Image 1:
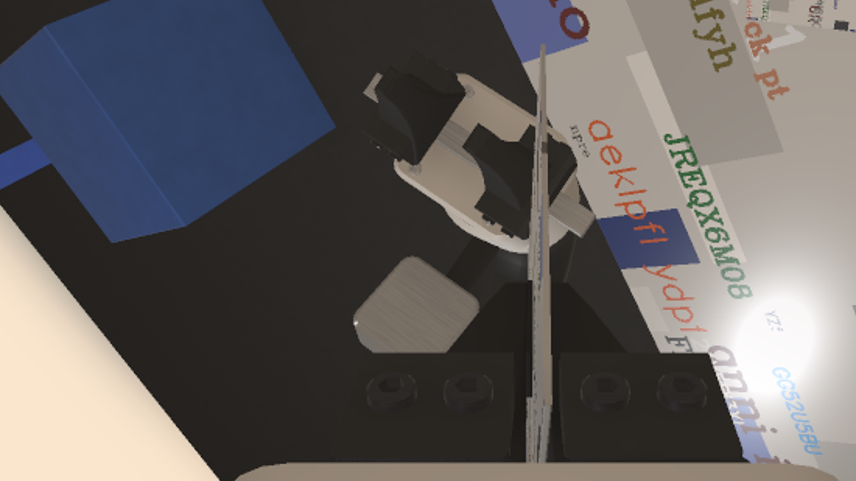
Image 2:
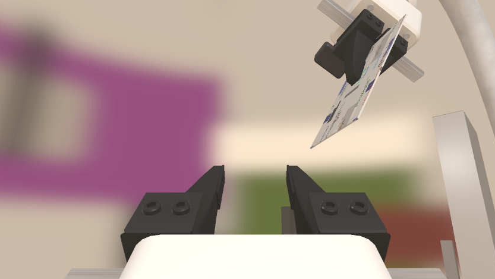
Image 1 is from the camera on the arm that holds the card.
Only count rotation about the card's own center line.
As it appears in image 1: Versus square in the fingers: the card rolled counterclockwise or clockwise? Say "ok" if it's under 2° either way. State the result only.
Clockwise
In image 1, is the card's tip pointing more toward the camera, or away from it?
Away
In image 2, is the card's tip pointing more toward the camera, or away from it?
Toward
